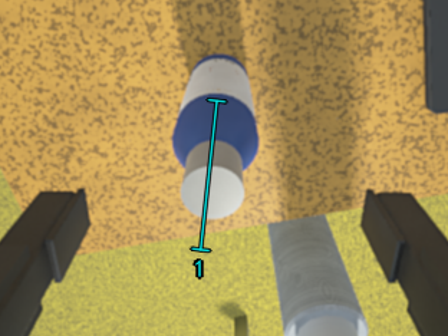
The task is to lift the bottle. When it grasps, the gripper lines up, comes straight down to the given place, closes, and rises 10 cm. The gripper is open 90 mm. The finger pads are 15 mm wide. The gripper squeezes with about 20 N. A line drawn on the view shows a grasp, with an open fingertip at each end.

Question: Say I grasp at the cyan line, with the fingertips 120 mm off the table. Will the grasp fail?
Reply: No.
